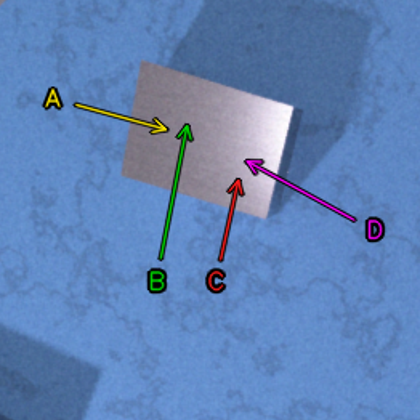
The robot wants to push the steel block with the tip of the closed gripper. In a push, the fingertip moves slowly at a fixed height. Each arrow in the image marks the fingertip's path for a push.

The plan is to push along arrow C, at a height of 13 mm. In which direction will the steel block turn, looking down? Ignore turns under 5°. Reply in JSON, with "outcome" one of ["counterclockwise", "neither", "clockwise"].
{"outcome": "counterclockwise"}
